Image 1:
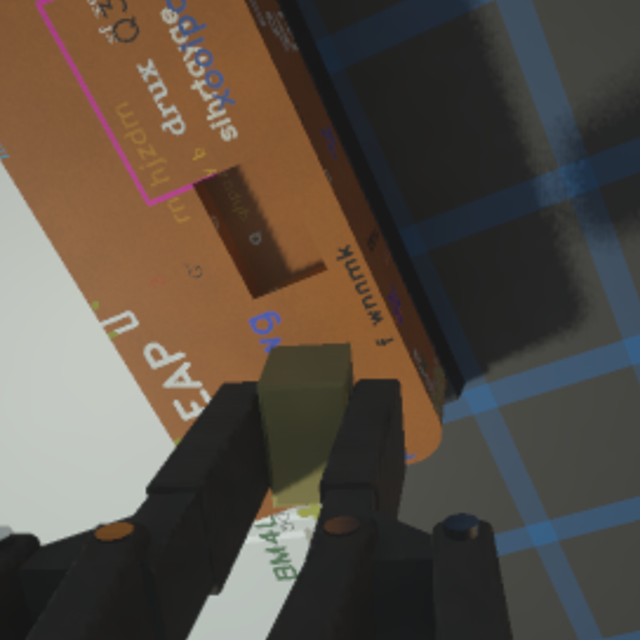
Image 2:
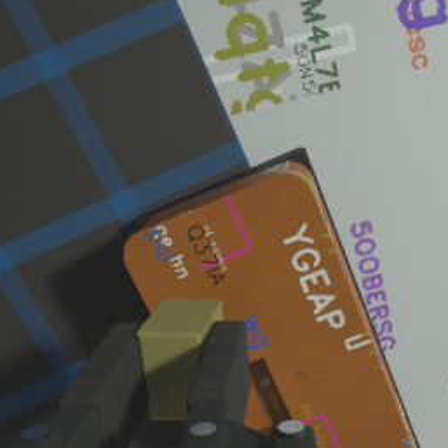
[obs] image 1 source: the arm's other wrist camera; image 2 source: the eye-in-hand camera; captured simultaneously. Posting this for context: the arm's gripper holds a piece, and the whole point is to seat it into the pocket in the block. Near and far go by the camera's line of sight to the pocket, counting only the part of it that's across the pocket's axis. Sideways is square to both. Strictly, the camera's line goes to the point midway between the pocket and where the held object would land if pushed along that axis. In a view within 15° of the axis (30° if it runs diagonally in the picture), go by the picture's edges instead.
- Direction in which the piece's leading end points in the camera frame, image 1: [-0.14, -0.40, 0.91]
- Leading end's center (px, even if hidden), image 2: x=198, y=339
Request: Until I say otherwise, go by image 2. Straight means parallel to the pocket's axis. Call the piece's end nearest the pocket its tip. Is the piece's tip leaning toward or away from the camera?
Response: It's leaning toward the camera.
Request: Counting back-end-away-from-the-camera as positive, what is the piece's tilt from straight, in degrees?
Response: 3.9 degrees
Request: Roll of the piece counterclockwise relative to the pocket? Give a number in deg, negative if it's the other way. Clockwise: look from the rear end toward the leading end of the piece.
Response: -20.5
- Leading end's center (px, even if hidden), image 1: x=317, y=399
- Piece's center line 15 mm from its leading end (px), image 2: x=184, y=362
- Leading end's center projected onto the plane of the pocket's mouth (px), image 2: x=209, y=313
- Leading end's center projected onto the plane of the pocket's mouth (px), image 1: x=332, y=362
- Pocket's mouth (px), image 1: x=261, y=227
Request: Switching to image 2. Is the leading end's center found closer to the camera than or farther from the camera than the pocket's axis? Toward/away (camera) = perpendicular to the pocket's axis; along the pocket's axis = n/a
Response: Closer
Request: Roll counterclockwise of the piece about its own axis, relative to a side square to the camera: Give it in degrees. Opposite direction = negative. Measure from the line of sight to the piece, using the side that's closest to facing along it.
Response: 34.2
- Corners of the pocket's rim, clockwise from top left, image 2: x=211, y=376, x=263, y=357, x=295, y=426, x=245, y=444
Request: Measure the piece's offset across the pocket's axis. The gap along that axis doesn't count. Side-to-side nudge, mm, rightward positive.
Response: 20.7 mm
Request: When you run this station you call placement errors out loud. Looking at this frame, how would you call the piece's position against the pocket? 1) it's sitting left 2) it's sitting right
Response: 1
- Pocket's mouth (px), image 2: x=254, y=401
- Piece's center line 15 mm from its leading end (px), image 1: x=312, y=426
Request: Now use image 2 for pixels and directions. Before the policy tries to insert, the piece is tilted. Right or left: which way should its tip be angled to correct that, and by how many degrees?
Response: Left, 4.3 degrees
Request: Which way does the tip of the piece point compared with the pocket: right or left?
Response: Right
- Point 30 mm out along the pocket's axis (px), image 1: x=227, y=263
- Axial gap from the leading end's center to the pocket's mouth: 0.0221 m
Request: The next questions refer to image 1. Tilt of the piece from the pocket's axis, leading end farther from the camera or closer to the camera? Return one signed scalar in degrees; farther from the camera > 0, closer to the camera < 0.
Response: 5.0
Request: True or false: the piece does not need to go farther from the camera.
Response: True
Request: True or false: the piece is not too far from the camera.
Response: False
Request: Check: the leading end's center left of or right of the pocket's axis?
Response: Right
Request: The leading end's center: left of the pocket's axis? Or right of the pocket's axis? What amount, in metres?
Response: 0.0270 m right
